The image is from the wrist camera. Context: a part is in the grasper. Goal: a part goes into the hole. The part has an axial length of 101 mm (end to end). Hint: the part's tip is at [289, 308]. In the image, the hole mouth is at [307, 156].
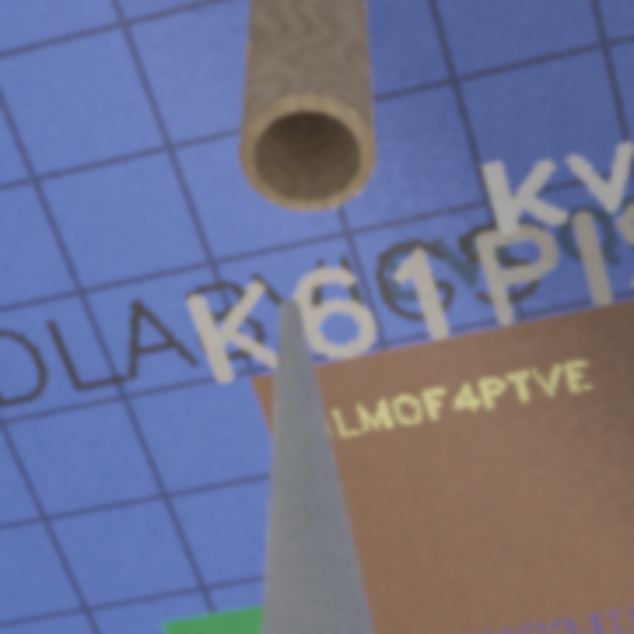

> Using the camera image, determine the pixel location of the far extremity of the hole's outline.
[306, 201]

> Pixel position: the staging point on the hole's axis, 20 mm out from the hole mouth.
[307, 277]

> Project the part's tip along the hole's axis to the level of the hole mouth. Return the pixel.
[292, 155]

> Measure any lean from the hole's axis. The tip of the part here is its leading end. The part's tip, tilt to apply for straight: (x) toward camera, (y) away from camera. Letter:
x

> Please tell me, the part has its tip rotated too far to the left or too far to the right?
Too far to the left.

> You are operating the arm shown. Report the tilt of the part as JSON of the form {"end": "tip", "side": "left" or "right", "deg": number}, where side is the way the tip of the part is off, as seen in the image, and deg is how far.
{"end": "tip", "side": "left", "deg": 3}

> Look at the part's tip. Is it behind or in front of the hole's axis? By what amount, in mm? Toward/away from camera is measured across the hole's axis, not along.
in front, 0.1 mm

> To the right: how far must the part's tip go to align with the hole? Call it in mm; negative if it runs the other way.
1.5

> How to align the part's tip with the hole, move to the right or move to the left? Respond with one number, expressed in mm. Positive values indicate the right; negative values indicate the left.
1.5
